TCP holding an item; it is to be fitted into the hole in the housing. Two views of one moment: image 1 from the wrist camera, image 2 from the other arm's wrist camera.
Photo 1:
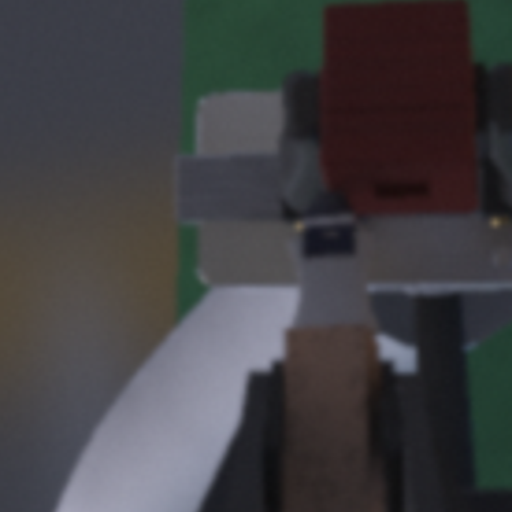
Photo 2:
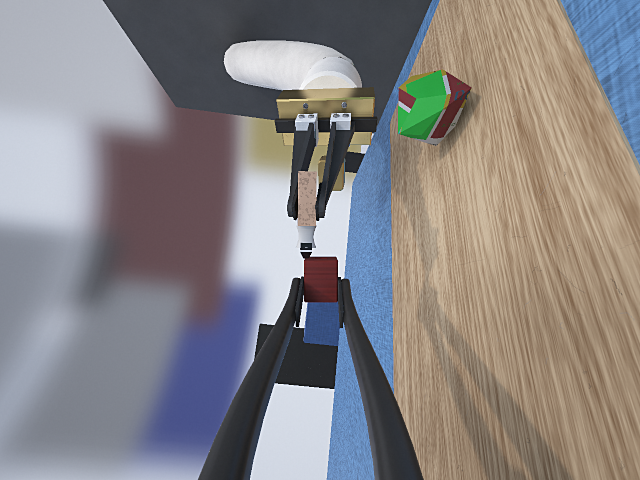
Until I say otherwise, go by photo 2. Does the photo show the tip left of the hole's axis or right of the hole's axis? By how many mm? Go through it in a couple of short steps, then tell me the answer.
Tip at (305, 258), hole at (321, 258)
Gap along the axis ≈ 0.2 mm
Pushed straight in, it lands at (305, 258)
Its miss has a component of 15.2 px left
Scale that way ≈ 1.7 px/mm
Offset = 15.2 / 1.7 = 8.9 mm
So: Left, 8.9 mm
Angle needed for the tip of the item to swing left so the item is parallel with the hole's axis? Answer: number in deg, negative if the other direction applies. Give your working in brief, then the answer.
Tip at (305, 258)
30 mm back along its center line: (306, 206)
If it were straight, that would be at (305, 206)
The difference has a component of 0.9 px right
At about 1.73 px/mm, that's 0.9 / 1.73 = 0.5 mm
Its tail end leans asin(0.5 / 30) = 1° that way, so its tip points left
So: -1
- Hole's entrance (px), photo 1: (400, 190)
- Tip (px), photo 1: (332, 194)
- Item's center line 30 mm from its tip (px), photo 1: (333, 424)
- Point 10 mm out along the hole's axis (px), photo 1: (401, 262)
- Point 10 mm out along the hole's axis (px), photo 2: (321, 241)
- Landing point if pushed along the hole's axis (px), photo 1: (332, 193)
